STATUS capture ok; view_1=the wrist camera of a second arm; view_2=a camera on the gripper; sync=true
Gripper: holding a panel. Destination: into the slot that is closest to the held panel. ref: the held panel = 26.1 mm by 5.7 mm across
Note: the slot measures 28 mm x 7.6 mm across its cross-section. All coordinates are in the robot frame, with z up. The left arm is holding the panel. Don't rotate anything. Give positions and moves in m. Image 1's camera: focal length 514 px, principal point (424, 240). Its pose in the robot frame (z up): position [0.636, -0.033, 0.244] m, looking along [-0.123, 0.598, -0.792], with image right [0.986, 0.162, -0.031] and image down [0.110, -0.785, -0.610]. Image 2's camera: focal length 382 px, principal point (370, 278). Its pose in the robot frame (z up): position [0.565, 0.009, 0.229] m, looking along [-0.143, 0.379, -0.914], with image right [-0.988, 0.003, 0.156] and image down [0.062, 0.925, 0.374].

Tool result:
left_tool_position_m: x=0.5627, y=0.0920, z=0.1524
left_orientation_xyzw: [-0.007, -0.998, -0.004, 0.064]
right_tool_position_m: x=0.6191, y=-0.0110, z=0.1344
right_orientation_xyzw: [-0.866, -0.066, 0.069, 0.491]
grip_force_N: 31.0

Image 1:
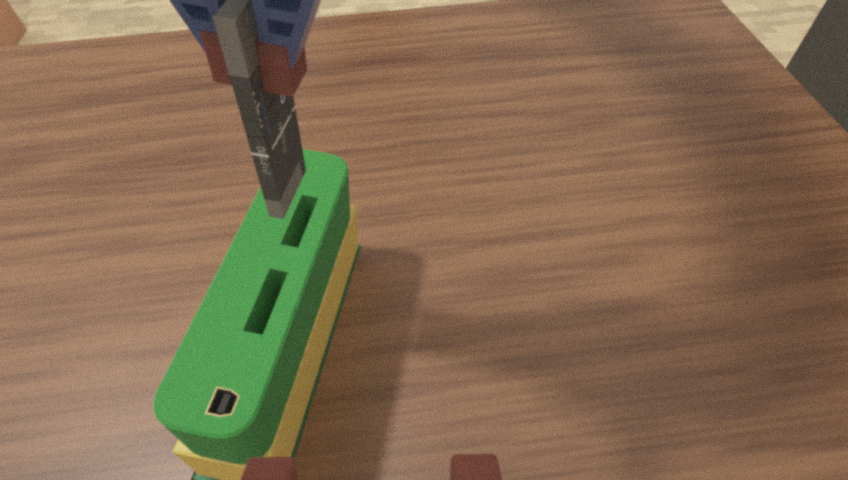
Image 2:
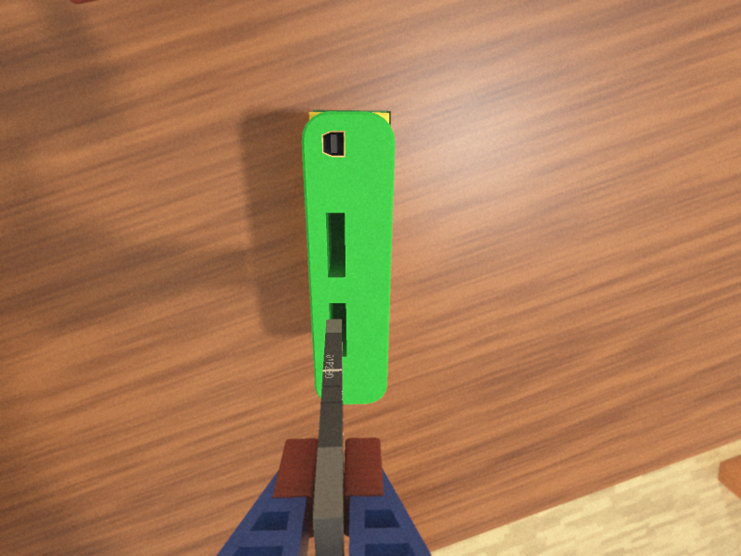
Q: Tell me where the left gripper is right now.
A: x=0.5627, y=0.0920, z=0.1524

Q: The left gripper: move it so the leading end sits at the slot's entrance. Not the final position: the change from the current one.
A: x=-0.0030, y=0.0063, z=-0.0243
